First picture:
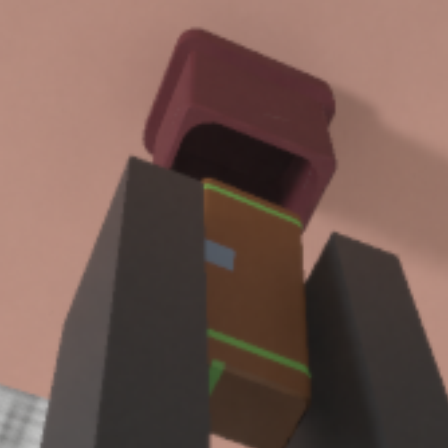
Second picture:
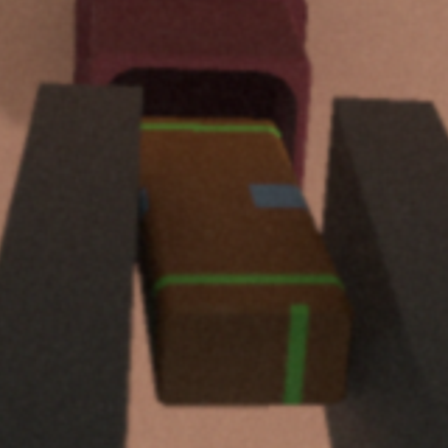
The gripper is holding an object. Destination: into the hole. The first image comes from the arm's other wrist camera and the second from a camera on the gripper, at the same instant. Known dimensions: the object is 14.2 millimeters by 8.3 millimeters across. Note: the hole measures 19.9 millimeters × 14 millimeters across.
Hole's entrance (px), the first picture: (241, 184)
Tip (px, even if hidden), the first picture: (242, 221)
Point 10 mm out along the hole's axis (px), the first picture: (243, 217)
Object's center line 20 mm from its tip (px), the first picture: (237, 299)
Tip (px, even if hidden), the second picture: (200, 157)
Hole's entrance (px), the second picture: (198, 134)
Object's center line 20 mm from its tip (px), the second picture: (224, 243)
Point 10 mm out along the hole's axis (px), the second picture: (203, 170)
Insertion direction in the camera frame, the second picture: [-0.10, -0.37, 0.92]
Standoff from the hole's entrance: 9 mm
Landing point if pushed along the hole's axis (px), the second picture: (196, 125)
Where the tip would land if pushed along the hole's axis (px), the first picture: (240, 191)
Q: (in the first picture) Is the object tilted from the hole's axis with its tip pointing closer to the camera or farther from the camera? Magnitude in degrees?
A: 1 degree farther
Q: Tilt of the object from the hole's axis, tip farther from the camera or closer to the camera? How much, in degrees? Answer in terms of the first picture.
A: 1 degree farther
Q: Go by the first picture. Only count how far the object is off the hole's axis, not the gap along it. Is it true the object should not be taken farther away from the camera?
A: Yes
